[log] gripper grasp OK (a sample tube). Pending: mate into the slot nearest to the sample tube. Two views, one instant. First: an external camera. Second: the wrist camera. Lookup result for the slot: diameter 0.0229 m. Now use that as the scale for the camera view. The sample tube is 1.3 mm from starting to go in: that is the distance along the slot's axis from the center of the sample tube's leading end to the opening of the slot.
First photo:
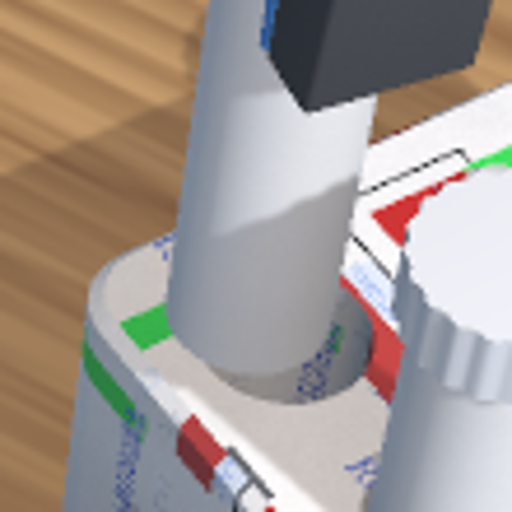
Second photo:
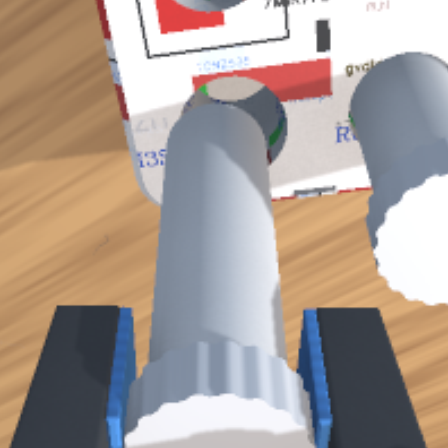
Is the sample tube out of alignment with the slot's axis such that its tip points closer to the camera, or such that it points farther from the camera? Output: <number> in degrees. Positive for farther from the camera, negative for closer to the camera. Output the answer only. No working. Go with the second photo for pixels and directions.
0
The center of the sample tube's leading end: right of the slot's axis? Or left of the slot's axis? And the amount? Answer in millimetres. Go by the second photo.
3.6 mm left
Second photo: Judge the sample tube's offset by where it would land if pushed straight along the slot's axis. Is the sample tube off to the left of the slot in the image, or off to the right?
It's off to the left.
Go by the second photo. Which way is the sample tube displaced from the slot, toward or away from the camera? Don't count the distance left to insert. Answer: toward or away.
away
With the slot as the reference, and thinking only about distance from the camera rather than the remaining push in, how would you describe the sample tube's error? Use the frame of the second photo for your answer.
Further from the camera than the target
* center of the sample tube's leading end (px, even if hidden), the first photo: [247, 316]
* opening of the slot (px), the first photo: [284, 334]
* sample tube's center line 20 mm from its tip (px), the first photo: [266, 207]
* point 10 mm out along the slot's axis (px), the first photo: [294, 281]
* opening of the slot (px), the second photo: [233, 130]
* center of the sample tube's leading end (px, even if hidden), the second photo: [216, 149]
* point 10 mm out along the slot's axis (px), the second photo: [233, 153]
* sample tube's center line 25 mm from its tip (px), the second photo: [216, 212]
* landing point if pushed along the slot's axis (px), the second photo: [216, 146]
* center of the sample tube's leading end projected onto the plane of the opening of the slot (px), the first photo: [246, 323]
